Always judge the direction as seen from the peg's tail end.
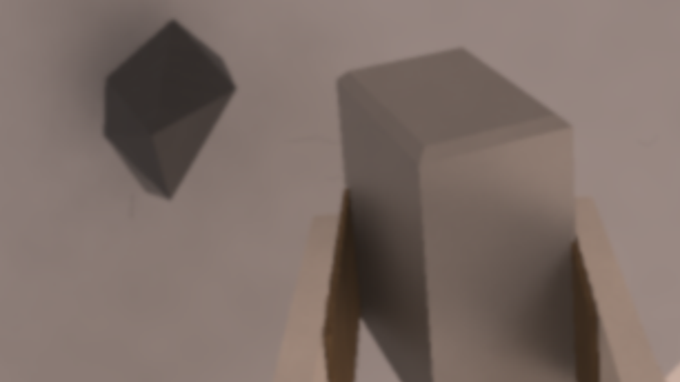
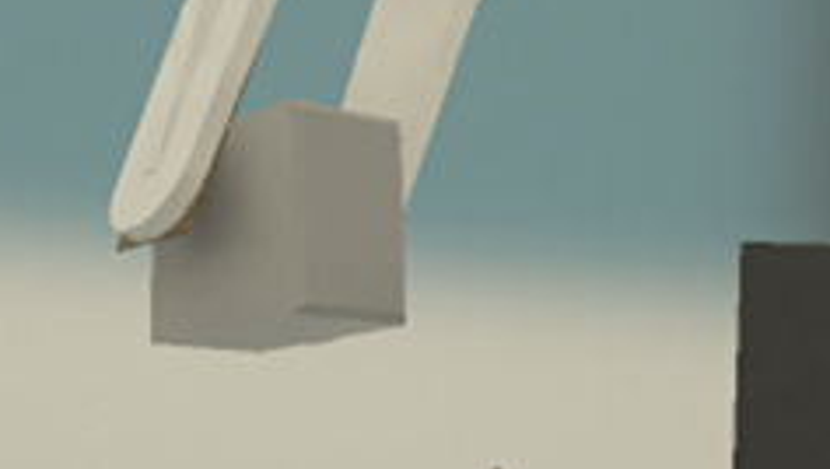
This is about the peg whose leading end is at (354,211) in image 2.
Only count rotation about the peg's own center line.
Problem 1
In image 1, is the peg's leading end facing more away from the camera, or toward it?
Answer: Toward

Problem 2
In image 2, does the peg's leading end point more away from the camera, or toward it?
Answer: Toward

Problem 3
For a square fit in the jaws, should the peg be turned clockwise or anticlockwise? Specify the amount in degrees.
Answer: Anticlockwise, 22°

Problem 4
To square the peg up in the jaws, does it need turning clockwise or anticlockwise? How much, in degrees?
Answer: Anticlockwise, 22°
